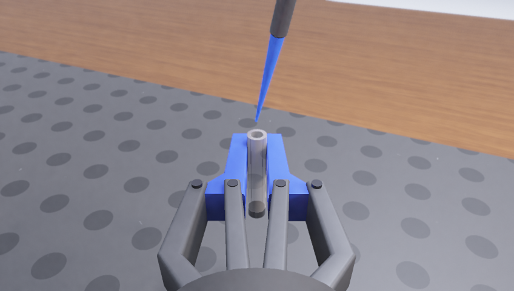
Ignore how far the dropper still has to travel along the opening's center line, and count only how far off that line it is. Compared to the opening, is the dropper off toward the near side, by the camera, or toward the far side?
Toward the far side, 6 mm.

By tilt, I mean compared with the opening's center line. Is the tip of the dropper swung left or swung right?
It's swung left.

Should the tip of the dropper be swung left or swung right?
It should be swung right.

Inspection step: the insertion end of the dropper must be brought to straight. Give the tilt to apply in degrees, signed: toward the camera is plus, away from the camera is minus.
11°
